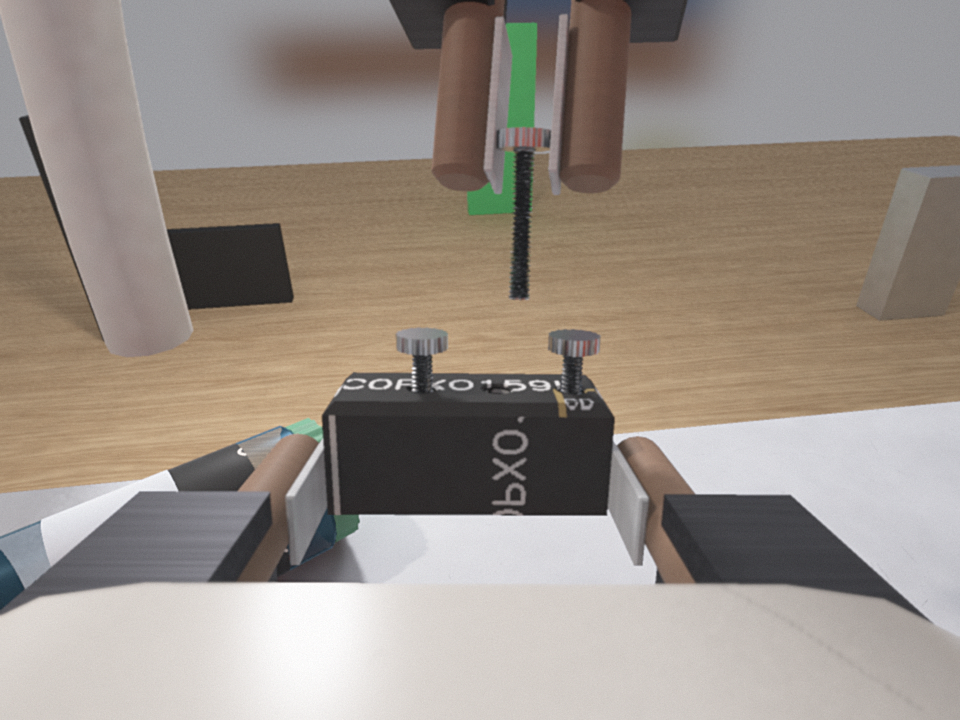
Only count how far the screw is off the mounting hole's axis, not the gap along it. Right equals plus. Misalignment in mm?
4 mm

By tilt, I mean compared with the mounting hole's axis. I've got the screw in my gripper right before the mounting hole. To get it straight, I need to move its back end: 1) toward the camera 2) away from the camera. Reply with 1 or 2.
1

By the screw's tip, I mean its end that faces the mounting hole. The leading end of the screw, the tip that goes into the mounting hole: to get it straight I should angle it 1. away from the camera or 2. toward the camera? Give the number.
1

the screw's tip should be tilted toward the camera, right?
no
